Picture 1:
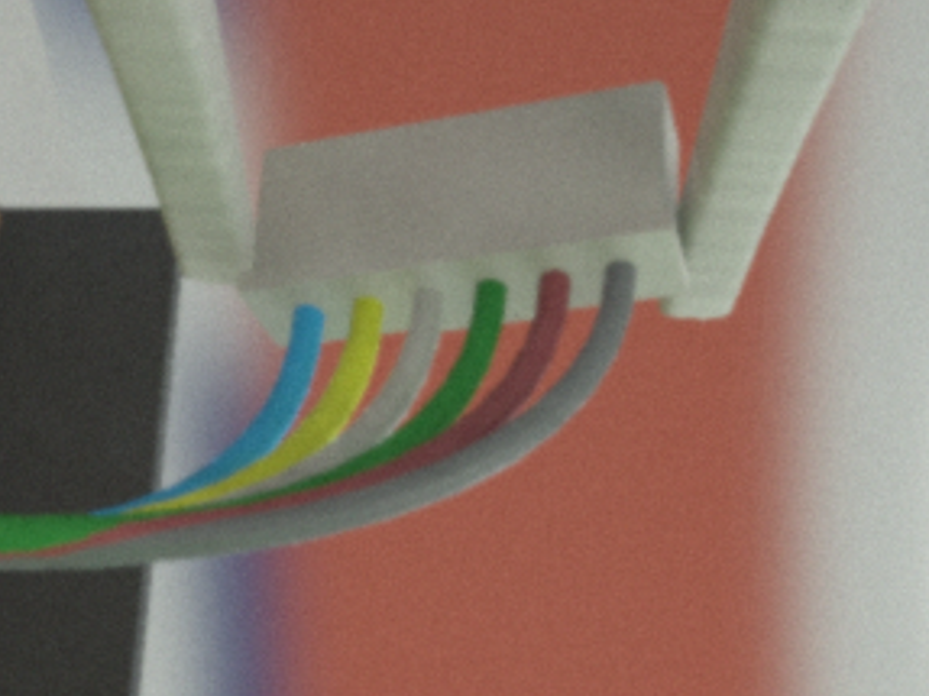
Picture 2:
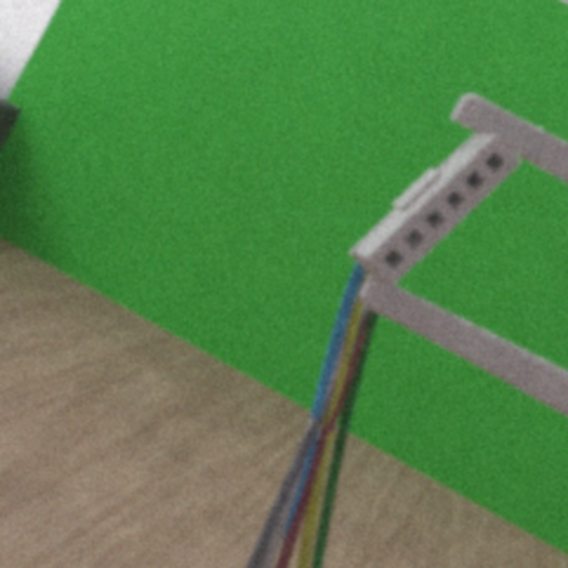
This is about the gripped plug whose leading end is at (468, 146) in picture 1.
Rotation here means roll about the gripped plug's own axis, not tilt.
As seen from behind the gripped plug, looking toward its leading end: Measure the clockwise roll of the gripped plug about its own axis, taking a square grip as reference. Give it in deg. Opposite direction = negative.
-20

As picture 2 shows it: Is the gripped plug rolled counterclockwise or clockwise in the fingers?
clockwise

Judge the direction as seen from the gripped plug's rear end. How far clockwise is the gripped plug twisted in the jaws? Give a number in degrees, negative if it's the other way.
-20
